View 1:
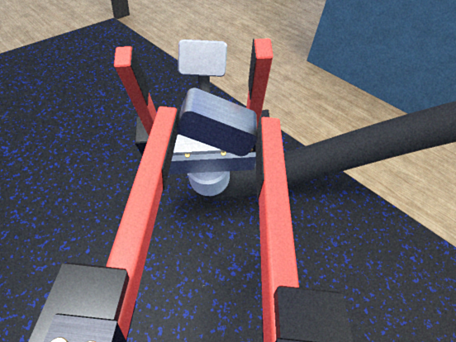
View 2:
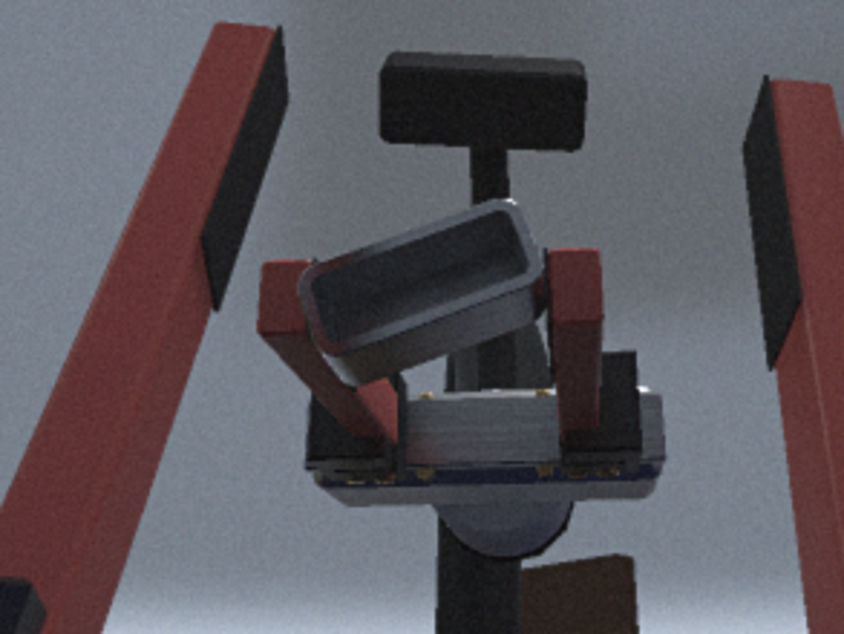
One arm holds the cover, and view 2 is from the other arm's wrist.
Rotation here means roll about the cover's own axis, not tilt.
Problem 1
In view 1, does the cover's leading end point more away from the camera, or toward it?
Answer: away
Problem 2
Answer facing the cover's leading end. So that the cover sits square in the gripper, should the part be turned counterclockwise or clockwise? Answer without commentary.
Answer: clockwise
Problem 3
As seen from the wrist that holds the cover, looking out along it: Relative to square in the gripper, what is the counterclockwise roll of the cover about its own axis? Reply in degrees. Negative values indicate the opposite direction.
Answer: -19
